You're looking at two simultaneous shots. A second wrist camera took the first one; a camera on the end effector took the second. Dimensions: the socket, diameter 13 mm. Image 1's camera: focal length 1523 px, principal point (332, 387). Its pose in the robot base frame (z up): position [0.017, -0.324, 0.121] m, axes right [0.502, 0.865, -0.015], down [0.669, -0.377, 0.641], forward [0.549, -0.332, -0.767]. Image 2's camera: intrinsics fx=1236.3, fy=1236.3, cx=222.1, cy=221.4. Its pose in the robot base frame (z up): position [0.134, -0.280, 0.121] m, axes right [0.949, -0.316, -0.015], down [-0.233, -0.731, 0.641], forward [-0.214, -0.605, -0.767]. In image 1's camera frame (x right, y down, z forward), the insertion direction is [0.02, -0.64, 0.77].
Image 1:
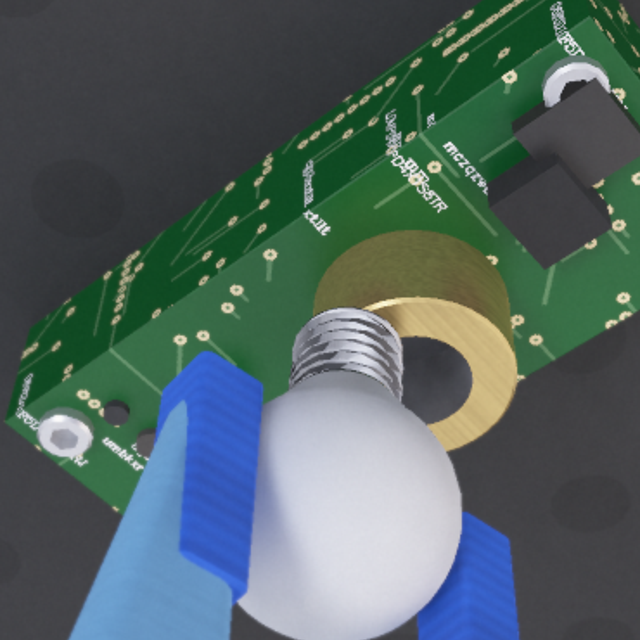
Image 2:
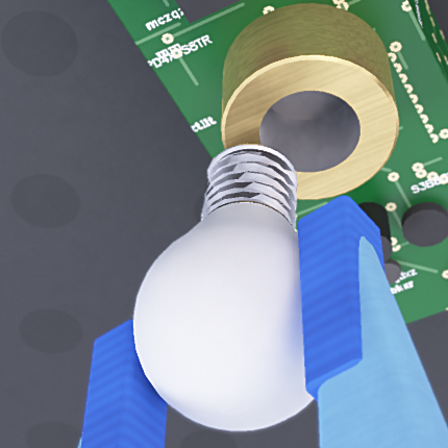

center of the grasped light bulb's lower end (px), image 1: (348, 349)
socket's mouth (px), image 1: (413, 382)
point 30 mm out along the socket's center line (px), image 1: (421, 583)
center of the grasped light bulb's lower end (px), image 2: (252, 176)
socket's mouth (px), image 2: (310, 132)
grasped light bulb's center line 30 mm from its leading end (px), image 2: (236, 347)
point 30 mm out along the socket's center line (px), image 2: (320, 292)
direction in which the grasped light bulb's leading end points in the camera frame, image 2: [0.08, -0.67, 0.74]
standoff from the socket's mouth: 1.8 mm
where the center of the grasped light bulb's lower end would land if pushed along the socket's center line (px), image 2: (252, 168)
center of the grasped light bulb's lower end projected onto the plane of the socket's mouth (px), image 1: (349, 339)

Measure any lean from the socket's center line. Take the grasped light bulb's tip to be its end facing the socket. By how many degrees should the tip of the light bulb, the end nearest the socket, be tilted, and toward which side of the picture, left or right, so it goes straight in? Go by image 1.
2.8° to the left

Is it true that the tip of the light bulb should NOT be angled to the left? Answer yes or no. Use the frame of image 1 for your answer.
no

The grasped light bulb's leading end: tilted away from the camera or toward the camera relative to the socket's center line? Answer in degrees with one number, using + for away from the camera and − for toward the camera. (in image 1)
3.3

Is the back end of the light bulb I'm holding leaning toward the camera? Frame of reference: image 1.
Yes.

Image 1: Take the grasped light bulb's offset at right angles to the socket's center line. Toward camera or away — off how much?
6.2 mm toward the camera.

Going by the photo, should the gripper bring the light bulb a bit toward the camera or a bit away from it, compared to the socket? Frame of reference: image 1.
A bit away from the camera, 6.2 mm.

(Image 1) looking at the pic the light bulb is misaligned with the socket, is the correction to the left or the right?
to the right

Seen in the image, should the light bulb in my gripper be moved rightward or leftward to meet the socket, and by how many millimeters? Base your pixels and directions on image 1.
Rightward, 7.0 mm
